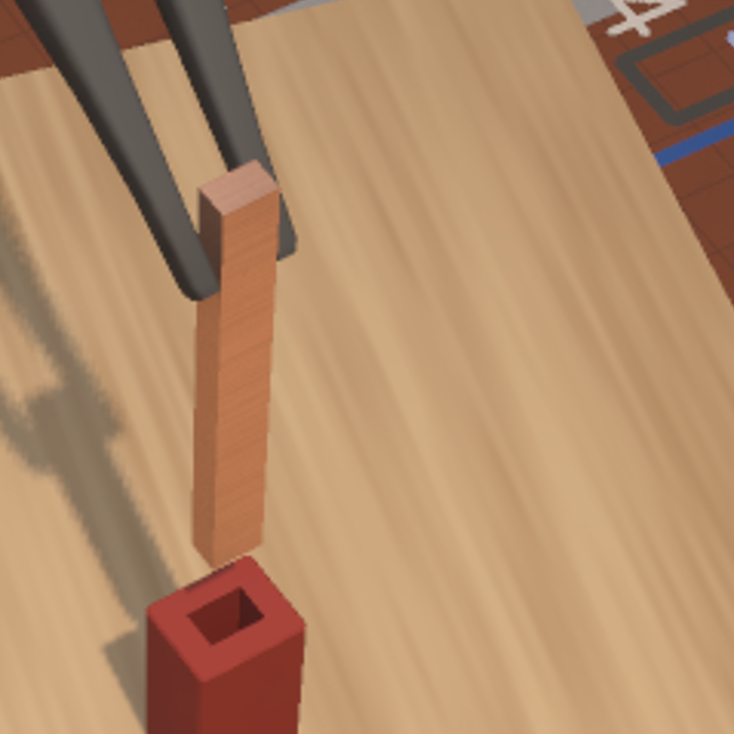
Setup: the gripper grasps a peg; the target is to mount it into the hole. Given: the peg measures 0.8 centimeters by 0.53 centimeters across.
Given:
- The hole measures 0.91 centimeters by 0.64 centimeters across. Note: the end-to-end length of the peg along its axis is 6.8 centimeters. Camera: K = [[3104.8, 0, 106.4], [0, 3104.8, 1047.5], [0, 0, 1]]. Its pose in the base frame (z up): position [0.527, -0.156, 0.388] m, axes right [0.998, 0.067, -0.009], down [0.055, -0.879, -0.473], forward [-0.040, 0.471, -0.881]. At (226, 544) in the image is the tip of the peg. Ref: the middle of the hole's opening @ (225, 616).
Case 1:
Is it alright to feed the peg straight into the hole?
Yes. It's lined up and straight, so guide it straight in.

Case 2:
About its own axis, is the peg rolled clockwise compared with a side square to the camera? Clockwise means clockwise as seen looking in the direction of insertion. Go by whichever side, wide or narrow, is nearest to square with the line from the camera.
No

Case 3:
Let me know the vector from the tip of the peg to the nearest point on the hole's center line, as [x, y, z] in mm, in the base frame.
[0.3, -0.4, 0.0]

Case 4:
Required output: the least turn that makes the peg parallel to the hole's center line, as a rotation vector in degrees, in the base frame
[0, 0, 0]

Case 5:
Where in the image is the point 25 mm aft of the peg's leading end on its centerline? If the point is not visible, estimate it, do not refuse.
(231, 425)

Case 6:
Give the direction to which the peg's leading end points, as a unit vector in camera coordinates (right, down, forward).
[0.01, 0.47, 0.88]

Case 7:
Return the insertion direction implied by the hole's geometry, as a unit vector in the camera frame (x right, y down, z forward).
[0.01, 0.47, 0.88]

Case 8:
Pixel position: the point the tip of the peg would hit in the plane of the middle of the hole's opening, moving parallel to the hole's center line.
(224, 613)

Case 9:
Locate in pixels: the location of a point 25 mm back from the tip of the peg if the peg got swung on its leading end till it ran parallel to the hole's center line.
(231, 425)
